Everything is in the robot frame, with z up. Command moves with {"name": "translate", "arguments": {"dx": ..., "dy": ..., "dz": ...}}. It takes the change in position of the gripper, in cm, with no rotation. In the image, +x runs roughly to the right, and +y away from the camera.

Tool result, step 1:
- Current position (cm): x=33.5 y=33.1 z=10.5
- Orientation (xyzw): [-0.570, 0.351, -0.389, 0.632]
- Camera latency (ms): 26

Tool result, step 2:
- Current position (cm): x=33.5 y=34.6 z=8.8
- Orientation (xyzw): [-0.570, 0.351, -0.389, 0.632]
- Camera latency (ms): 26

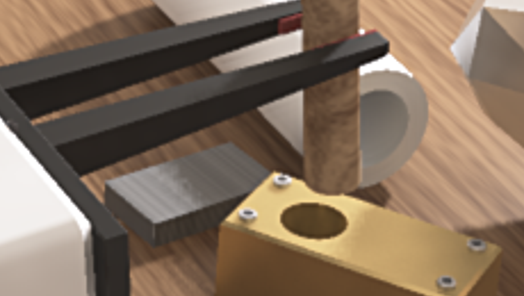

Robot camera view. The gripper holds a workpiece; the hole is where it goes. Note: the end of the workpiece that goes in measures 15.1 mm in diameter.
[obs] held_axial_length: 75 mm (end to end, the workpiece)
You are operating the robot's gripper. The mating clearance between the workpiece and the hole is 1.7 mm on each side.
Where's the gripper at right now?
x=33.5 y=34.6 z=8.8
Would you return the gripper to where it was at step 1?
{"name": "translate", "arguments": {"dx": 0.0, "dy": -1.5, "dz": 1.7}}
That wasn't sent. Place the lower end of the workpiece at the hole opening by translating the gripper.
{"name": "translate", "arguments": {"dx": -0.3, "dy": 0.6, "dz": -1.7}}
